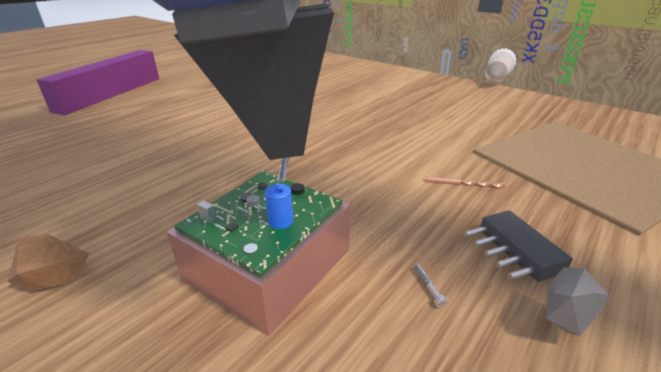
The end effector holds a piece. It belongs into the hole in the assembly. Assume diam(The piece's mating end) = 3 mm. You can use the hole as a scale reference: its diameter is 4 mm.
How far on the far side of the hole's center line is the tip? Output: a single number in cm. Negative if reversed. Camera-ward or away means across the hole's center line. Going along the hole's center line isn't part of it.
+0.1
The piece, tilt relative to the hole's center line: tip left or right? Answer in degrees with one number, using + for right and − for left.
-13
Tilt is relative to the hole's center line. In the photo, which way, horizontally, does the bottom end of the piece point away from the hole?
Left
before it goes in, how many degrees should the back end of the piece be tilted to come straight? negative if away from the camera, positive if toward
-12°
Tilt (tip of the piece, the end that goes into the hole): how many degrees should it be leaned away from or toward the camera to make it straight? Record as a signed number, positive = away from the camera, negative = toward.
-12°
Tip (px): (281,179)
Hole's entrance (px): (277,190)
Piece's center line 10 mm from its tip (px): (285,160)
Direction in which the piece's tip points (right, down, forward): [-0.25, 0.72, 0.65]
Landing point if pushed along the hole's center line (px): (281,189)
